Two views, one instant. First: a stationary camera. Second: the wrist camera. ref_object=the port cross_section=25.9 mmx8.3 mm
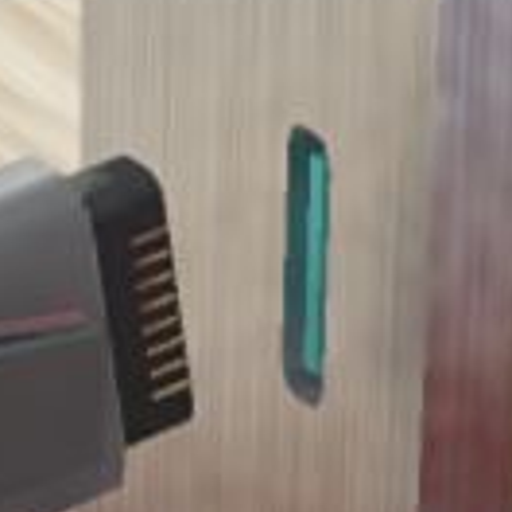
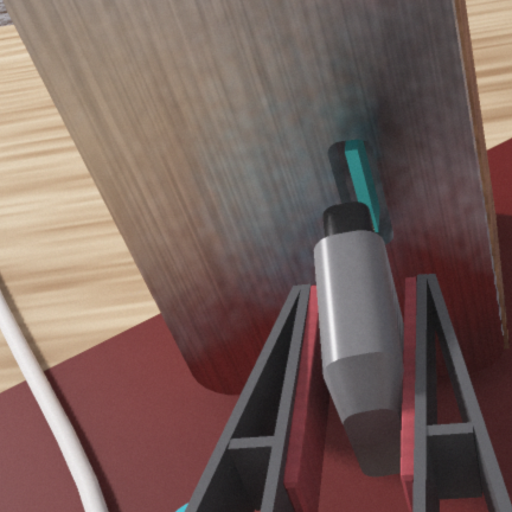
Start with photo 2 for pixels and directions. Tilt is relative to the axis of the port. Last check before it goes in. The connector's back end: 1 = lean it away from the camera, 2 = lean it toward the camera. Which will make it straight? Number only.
2
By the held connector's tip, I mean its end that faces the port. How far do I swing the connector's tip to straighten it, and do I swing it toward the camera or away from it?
8°, away from the camera
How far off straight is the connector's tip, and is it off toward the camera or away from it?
8°, toward the camera
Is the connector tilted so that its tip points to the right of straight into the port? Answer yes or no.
no
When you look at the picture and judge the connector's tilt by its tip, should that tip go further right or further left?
The tip should go further right.
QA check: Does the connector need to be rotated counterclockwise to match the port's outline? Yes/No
Yes
